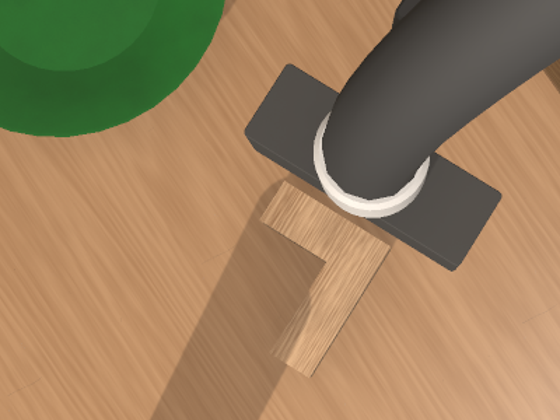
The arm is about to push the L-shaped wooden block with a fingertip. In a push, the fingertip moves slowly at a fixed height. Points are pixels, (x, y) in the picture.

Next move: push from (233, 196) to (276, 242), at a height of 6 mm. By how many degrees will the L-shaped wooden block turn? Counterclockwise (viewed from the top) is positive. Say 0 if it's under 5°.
0
